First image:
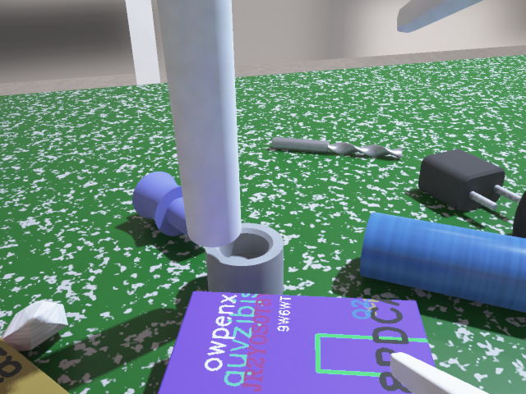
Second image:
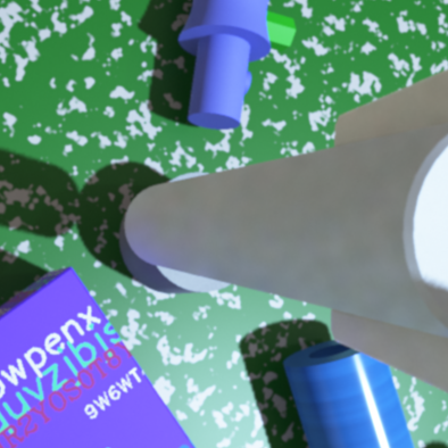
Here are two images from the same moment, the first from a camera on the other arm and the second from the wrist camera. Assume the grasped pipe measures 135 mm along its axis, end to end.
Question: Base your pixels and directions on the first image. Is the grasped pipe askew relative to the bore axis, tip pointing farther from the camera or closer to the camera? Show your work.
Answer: If it were straight, the grasped pipe would be seen about 59° from end-on
It's seen about 50° from end-on
Its back end leans 59 - 50 = 9° closer to the camera, so its tip points farther from the camera
Answer: Farther

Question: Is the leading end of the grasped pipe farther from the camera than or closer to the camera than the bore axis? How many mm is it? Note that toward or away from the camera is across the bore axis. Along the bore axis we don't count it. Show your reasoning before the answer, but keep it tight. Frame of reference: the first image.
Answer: The first image: tip at (214, 229), bore at (244, 242)
The second image: tip at (165, 225), bore at (202, 231)
Let g be the gap along the axis, d the offset away from the first image's camera, and s the offset to the right in the first image
s ≈ -12.1 mm
In the first image it looks 6.1 mm out along the axis: 0.84 g + 0.54 d + 0.02 s = 6.1
In the second image it looks -9.1 mm out along the axis: 0.4 g + 0.78 d + 0.48 s = -9.1
Solving: g = 15.3 mm, d = -12.1 mm
Answer: Closer, 12.1 mm
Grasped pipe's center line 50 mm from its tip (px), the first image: (204, 117)
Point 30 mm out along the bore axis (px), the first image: (241, 181)
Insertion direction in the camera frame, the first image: [0.02, 0.89, 0.46]
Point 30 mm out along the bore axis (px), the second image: (249, 219)
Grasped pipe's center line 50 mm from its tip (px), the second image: (223, 226)
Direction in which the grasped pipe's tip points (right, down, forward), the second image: [-0.18, -0.02, 0.98]
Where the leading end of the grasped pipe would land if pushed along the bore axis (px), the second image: (146, 231)
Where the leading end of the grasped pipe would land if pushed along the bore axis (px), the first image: (216, 260)

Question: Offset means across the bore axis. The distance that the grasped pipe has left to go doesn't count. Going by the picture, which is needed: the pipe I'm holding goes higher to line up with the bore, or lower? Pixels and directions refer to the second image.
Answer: lower
